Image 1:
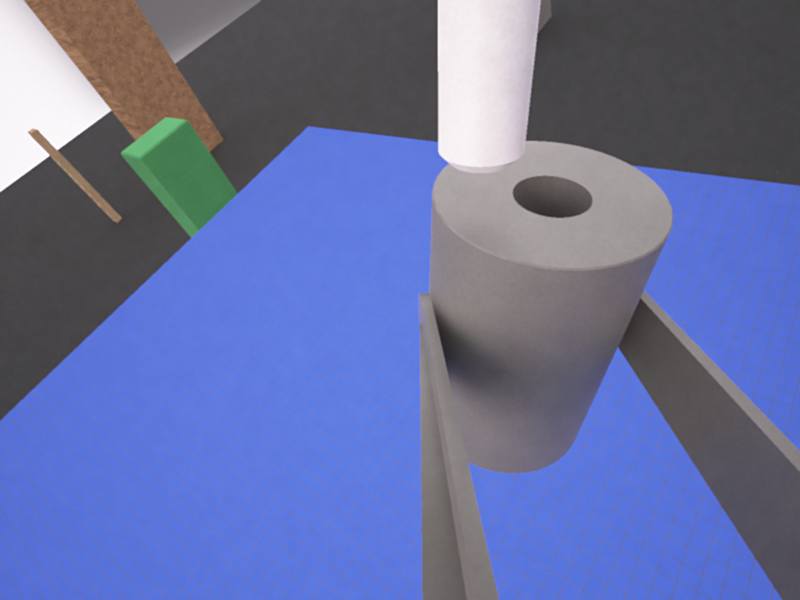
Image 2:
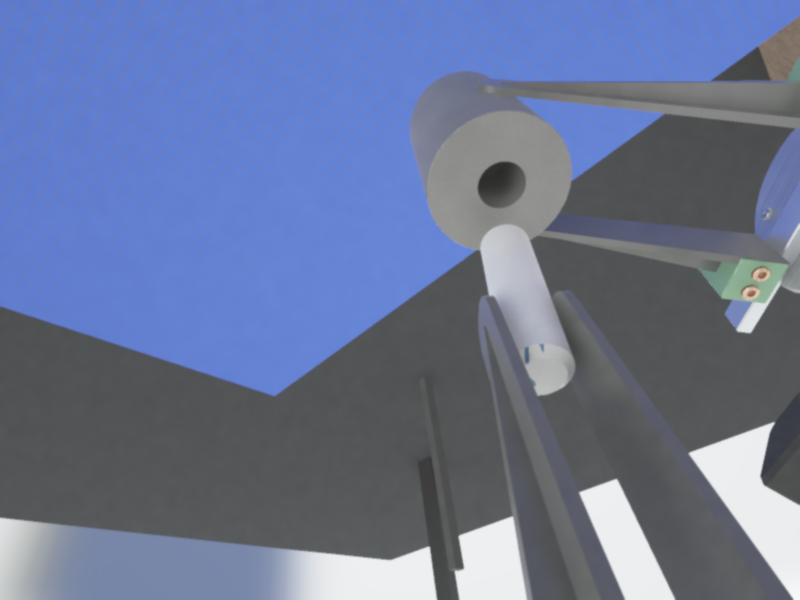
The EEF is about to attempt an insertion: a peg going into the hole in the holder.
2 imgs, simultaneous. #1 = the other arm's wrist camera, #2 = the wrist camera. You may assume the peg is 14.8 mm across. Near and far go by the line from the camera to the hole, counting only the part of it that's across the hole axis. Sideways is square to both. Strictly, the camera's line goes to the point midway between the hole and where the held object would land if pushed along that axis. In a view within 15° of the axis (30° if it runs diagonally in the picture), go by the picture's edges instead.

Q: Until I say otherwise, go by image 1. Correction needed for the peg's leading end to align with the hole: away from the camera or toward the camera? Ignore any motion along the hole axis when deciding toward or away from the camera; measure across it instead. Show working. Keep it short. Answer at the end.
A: Image 1: tip at [480, 160], hole at [552, 195]
Image 2: tip at [504, 243], hole at [501, 185]
Let g be the gap along the axis, d the offset away from image 1's camera, and s the offset to the right in image 1
s ≈ -13.9 mm
In image 1 it looks 4.0 mm out along the axis: 0.86 g + 0.51 d + 0.04 s = 4.0
In image 2 it looks 15.2 mm out along the axis: 0.42 g - 0.79 d - 0.45 s = 15.2
Solving: g = 9.1 mm, d = -6.5 mm
Final answer: away
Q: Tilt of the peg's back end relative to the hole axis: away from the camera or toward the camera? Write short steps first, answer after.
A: If it were straight, the peg would be seen about 62° from end-on
It's seen about 67° from end-on
Its back end leans 67 - 62 = 5° away from the camera, so its tip points toward the camera
Final answer: away
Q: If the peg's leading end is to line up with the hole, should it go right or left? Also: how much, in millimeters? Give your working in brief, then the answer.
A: Tip at [480, 160], hole at [552, 195]
Gap along the axis ≈ 9.1 mm
Pushed straight in, it lands at [475, 204]
Its miss has a component of 73.8 px left
Scale that way ≈ 5.3 px/mm
Offset = 73.8 / 5.3 = 13.9 mm
Final answer: 13.9 mm right
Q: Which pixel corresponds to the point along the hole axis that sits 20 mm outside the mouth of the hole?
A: [576, 90]
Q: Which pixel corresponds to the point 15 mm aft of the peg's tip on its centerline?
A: [485, 69]
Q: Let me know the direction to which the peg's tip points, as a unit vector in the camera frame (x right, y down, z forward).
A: [0.06, 0.78, 0.62]
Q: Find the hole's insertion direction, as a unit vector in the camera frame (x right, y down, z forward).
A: [0.02, 0.72, 0.70]
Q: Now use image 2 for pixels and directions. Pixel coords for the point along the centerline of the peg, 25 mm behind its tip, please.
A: [516, 287]
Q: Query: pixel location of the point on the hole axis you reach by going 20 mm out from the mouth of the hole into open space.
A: [518, 211]
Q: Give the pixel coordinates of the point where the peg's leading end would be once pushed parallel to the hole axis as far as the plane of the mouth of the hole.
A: [497, 230]
